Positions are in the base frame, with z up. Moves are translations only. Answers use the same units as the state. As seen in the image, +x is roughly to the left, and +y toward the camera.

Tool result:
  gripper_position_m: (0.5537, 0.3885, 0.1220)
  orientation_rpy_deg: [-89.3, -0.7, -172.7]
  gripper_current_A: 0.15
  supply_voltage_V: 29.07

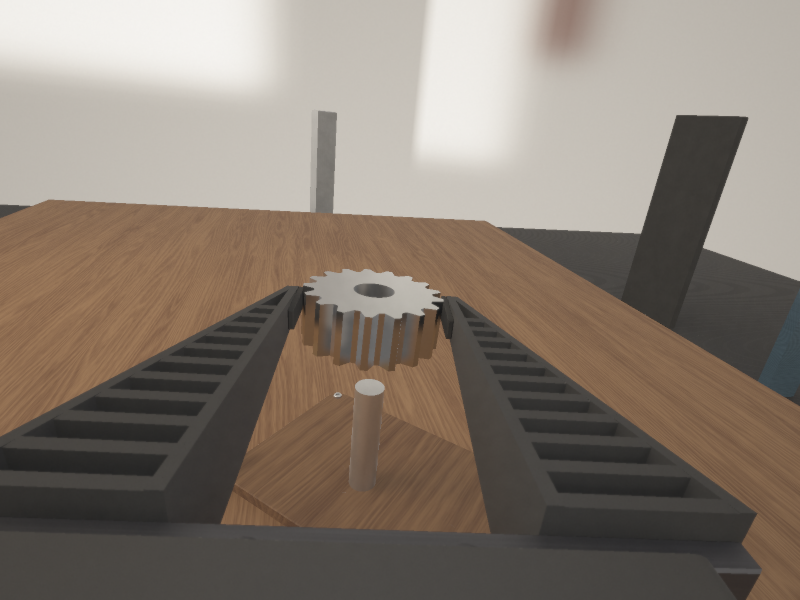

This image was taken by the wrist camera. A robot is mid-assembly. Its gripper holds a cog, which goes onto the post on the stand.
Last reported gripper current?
0.15 A
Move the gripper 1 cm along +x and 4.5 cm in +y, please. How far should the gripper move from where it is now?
(0.0100, 0.0450, 0.0000)
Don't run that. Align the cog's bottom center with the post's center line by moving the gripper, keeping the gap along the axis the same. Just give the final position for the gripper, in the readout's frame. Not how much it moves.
(0.5521, 0.3852, 0.1220)
